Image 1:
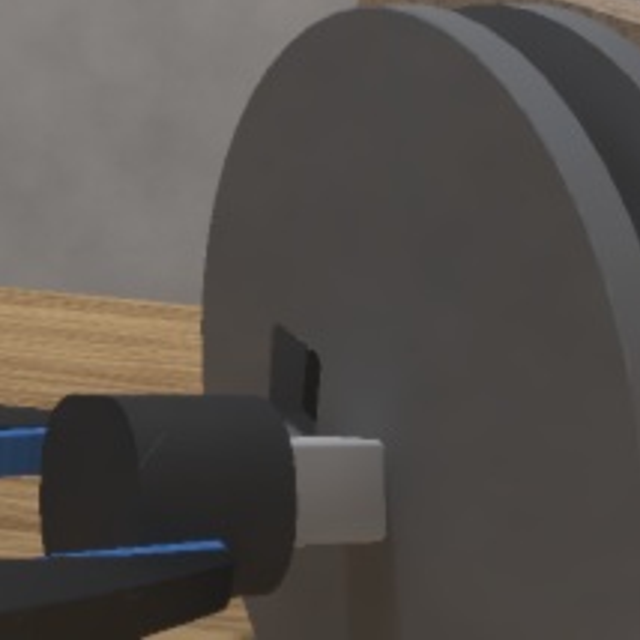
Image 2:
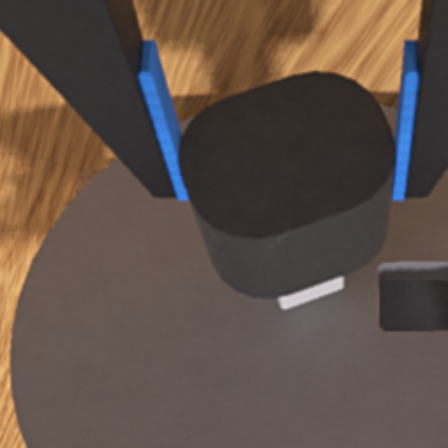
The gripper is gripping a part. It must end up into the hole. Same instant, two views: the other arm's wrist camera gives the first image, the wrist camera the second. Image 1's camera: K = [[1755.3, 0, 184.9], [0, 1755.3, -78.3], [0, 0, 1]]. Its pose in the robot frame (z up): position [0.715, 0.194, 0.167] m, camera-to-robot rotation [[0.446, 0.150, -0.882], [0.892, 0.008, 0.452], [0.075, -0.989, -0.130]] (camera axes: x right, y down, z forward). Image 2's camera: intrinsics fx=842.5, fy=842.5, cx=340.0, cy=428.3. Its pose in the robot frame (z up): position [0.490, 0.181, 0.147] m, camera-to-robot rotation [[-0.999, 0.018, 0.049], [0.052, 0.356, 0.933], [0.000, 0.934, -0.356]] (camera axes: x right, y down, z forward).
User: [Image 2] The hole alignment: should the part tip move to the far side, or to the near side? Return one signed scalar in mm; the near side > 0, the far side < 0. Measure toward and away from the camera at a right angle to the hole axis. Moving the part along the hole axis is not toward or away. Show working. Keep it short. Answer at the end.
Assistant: Image 2: tip at x=301, y=271, hole at x=416, y=296
Image 1: tip at x=360, y=487, hole at x=292, y=387
Let g be the gap along the axis, d the offset away from image 2's camera, and s the offset to the right in image 2
s ≈ -24.8 mm
In image 2 it looks 2.3 mm out along the axis: 0.5 g + 0.86 d + 0.12 s = 2.3
In image 1 it looks -8.4 mm out along the axis: 0.89 g + 0.2 d + 0.42 s = -8.4
Solving: g = 1.0 mm, d = 5.5 mm
Answer: 5.5
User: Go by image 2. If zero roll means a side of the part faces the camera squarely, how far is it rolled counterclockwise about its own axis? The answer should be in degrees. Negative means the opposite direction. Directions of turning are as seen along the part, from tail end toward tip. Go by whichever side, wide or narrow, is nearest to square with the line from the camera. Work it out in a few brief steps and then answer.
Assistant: Across its tip, its midline runs from x=272, y=282 to x=331, y=261
Square to the camera, that would run from x=270, y=275 to x=332, y=268
So it's rolled about 14° counterclockwise
Answer: 14
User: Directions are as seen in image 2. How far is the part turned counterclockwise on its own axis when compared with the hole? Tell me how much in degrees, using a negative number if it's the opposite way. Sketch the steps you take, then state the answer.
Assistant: Across its tip, its midline runs from x=272, y=282 to x=331, y=261
Matched to the hole, that would run from x=270, y=272 to x=333, y=271
So it's rolled about 21° counterclockwise
Answer: 21
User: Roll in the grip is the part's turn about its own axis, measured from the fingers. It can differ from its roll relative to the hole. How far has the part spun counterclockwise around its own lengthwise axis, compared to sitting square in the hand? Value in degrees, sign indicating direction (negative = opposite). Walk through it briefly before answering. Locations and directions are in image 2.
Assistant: Across its tip, its midline runs from x=272, y=282 to x=331, y=261
Square in the fingers, that would run from x=270, y=272 to x=333, y=271
So it's rolled about 21° counterclockwise
Answer: 21
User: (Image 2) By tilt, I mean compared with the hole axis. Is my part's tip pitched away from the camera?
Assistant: Yes.
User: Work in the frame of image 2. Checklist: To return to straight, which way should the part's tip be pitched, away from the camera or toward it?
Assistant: The tip should be pitched 6° toward the camera.
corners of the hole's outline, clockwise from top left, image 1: x=273, y=321, x=320, y=358, x=311, y=455, x=265, y=414
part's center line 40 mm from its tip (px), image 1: x=118, y=494
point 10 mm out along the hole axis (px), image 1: x=237, y=393
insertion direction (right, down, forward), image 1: [0.91, 0.01, 0.42]
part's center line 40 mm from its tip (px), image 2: x=288, y=168
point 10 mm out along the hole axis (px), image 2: x=420, y=271
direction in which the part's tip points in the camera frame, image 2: [0.01, 0.26, 0.97]
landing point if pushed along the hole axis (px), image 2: x=302, y=274
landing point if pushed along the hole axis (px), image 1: x=366, y=486
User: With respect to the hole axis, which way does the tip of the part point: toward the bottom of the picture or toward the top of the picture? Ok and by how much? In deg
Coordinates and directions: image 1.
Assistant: down, 5°
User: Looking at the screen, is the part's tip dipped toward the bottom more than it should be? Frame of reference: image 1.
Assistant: Yes
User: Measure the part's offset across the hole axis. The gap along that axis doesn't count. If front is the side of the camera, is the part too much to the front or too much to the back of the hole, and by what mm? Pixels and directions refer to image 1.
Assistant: Too much to the front, 19.5 mm.
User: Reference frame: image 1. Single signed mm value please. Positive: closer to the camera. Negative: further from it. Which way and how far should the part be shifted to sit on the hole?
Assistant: -19.5
